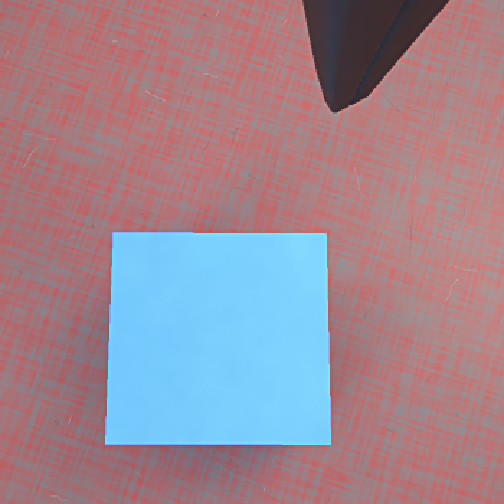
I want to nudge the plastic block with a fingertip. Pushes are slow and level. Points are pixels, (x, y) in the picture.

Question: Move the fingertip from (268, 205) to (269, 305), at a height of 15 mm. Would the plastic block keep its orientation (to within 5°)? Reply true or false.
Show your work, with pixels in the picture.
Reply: In the picture, it goes mostly down.
The center of mass is at (222, 343).
The push's line passes right of the center of mass.
Pushing down, right of the center of mass, turns it clockwise.
Answer: false
